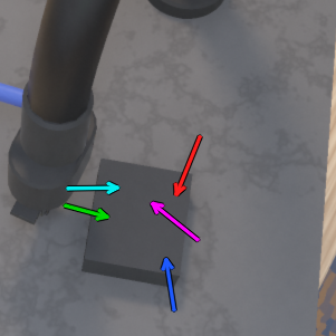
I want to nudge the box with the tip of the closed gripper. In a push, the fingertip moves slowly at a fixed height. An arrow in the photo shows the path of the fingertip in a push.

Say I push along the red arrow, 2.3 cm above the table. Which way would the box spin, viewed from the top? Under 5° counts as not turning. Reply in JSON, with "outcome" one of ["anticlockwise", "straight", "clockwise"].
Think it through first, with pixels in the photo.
The push goes from [199, 136] to [176, 194].
In the photo, it goes mostly down.
The center of mass is at [137, 222].
The push's line passes right of the center of mass.
Pushing down, right of the center of mass, turns it clockwise.
Answer: {"outcome": "clockwise"}
